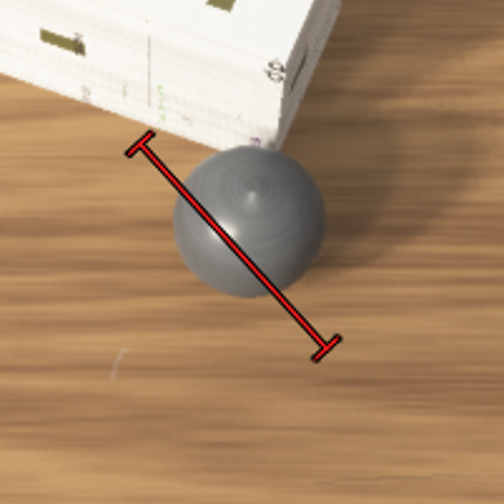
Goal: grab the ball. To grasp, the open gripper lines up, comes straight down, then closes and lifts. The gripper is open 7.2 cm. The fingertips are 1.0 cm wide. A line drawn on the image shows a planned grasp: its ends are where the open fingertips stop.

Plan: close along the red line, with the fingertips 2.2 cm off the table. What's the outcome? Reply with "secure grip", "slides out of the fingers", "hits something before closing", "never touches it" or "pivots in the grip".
secure grip
